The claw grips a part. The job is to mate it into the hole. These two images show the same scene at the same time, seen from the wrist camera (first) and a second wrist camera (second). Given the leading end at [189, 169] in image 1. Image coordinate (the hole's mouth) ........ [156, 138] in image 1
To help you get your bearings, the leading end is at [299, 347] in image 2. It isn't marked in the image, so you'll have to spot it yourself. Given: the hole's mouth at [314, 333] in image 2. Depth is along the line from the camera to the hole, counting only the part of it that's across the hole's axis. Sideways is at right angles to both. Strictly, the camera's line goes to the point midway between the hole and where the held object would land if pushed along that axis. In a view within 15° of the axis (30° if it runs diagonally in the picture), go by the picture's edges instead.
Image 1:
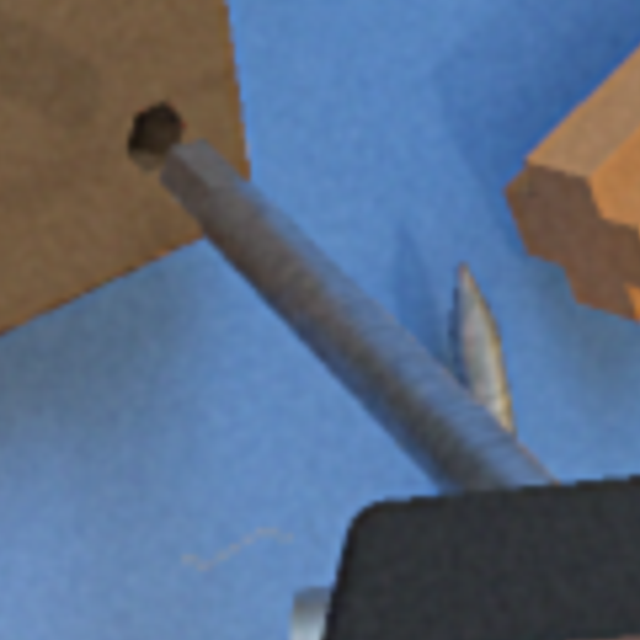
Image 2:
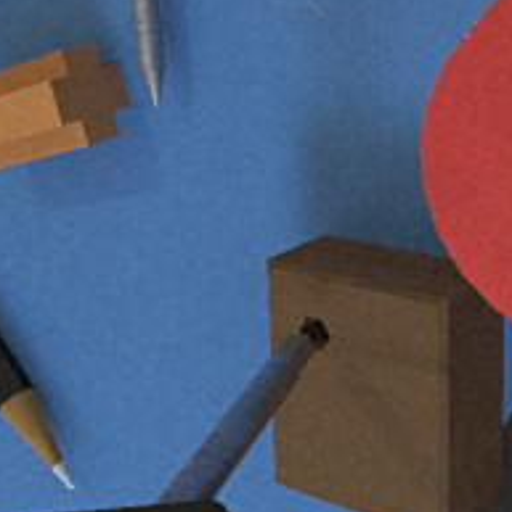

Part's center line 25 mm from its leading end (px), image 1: [307, 289]
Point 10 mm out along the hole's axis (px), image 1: [239, 163]
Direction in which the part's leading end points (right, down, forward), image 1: [-0.46, -0.20, 0.86]
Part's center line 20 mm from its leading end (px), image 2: [261, 398]
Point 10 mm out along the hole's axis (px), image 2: [274, 353]
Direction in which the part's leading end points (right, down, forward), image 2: [0.46, -0.25, 0.85]
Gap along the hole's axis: 6.7 mm
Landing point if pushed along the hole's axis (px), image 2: [325, 334]
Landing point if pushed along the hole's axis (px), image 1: [134, 152]

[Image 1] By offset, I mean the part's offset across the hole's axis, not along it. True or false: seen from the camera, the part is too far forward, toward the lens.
True

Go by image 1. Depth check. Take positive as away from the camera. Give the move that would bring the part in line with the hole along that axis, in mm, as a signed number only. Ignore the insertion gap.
+1.7

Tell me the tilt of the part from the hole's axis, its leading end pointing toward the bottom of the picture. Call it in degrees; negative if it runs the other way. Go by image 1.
-12

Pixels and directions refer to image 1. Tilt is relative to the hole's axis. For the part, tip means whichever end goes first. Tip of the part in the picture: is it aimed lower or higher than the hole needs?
higher

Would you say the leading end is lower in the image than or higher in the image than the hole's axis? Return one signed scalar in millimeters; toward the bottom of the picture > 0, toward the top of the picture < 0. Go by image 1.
1.5

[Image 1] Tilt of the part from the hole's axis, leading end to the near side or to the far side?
Far side

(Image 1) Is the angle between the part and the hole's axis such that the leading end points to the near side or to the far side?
Far side

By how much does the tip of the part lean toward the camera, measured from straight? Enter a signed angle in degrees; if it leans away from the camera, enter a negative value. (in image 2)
-18°

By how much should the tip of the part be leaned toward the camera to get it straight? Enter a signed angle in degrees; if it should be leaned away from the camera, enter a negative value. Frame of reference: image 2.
18°
